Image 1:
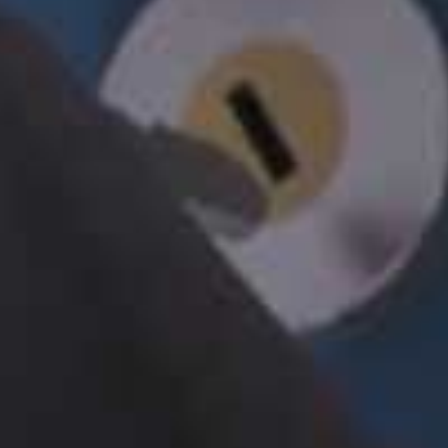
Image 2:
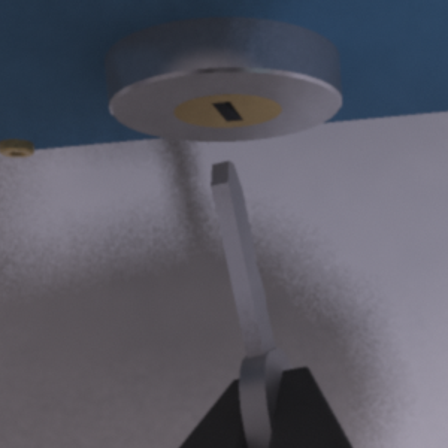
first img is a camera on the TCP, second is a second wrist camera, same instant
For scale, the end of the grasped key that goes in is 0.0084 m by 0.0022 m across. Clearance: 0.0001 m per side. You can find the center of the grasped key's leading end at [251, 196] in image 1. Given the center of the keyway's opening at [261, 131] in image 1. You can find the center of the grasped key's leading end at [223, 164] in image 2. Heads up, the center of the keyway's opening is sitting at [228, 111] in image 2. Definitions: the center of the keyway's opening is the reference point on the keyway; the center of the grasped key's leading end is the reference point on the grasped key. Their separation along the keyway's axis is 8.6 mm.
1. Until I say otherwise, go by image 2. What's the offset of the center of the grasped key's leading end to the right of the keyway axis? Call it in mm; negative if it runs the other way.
-1.2

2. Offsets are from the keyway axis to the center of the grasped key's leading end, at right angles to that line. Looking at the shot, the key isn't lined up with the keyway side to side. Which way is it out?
Left
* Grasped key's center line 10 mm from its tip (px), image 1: [165, 168]
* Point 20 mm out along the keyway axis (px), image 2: [240, 263]
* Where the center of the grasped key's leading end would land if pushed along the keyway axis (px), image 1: [305, 220]

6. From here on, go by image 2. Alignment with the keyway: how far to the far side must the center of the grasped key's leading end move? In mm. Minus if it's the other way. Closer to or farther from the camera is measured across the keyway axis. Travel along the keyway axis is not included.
7.9

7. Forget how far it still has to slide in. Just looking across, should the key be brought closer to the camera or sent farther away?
farther away
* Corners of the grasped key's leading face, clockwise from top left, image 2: [212, 164], [228, 160], [233, 163], [217, 167]
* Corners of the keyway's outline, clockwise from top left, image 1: [222, 96], [247, 77], [300, 168], [274, 187]

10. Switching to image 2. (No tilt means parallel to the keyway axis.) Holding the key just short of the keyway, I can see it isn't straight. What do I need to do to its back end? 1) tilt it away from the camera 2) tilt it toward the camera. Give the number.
2

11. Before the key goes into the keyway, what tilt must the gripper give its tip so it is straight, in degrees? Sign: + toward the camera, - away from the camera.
-2.4°
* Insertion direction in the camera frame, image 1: [0.56, 0.33, 0.76]
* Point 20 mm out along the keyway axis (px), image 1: [127, 65]
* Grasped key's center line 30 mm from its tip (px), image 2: [272, 397]

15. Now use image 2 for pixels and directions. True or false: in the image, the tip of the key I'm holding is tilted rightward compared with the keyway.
False
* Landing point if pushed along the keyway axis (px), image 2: [217, 92]

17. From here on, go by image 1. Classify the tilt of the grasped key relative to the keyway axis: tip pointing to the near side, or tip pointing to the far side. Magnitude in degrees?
Near side, 7.0°
